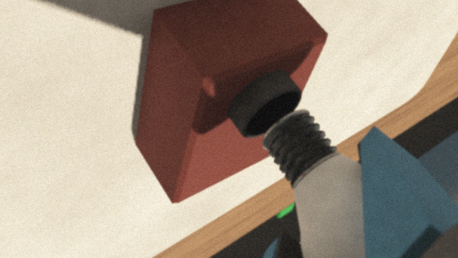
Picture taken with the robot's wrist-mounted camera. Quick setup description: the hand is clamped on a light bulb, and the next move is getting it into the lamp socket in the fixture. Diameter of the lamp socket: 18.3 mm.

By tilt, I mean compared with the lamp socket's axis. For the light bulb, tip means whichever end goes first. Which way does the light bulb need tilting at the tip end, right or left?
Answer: Left
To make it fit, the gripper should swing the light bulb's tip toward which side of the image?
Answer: Left
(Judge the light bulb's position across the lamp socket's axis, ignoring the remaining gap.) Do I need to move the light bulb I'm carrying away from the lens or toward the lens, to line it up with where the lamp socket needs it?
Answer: I need to move it toward the lens.
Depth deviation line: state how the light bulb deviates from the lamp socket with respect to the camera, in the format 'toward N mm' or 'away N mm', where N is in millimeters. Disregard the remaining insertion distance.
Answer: away 4.5 mm
